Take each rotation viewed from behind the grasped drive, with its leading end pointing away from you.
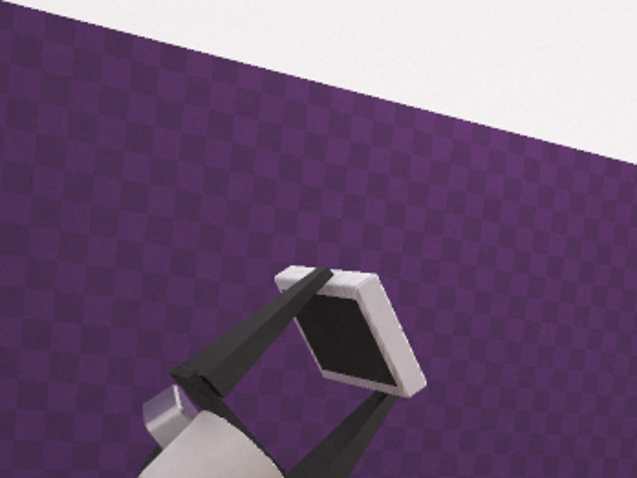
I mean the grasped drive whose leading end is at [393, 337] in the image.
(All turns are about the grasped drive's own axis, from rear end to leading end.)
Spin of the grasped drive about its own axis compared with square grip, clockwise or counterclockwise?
counterclockwise
